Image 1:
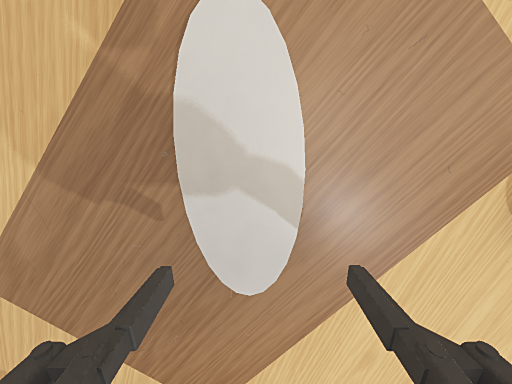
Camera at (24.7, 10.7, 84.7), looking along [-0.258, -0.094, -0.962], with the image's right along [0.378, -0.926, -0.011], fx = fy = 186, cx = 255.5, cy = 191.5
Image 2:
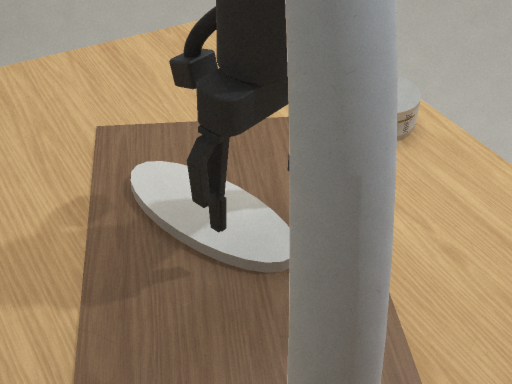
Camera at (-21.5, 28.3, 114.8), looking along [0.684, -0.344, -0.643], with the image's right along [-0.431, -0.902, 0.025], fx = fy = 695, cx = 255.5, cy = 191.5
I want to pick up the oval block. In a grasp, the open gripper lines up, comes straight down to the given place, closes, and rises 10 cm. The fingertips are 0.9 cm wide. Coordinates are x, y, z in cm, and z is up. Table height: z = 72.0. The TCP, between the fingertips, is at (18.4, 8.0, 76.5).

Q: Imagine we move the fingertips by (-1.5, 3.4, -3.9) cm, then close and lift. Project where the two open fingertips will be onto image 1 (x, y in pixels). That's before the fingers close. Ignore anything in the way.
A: (146, 238) and (271, 237)

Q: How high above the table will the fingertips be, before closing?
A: 0.6 cm

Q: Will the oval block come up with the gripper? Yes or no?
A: No

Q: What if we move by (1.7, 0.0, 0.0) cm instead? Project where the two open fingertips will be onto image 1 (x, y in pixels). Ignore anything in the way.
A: (182, 249) and (364, 247)

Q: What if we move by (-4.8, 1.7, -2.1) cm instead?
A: (145, 299) and (275, 298)

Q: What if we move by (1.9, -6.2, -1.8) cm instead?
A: (290, 263) and (438, 262)

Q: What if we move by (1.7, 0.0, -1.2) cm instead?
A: (190, 237) and (353, 235)

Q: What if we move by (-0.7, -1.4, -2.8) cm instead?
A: (208, 261) and (341, 260)

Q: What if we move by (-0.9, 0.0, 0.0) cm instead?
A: (169, 287) and (338, 287)

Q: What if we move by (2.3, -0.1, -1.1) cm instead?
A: (194, 229) and (360, 227)
